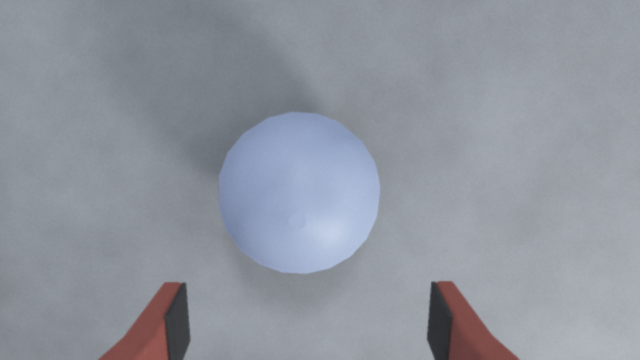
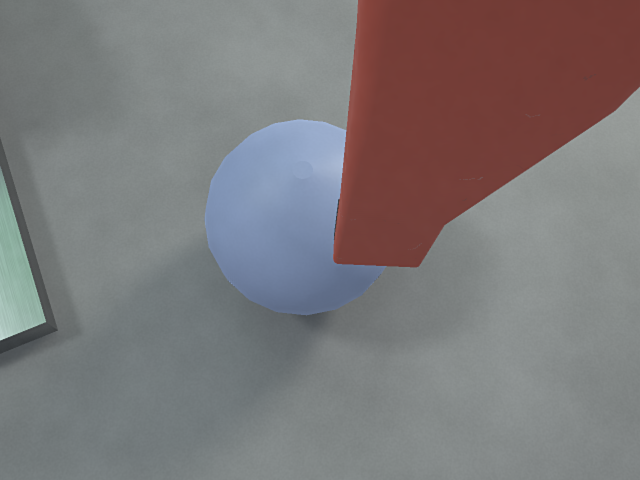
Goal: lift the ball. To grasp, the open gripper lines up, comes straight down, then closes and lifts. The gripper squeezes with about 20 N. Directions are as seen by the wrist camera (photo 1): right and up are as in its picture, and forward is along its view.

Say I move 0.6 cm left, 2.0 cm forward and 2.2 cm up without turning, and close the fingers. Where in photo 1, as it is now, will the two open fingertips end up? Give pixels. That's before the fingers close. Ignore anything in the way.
[187, 226] and [397, 226]

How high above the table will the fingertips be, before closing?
6.0 cm

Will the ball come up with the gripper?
No
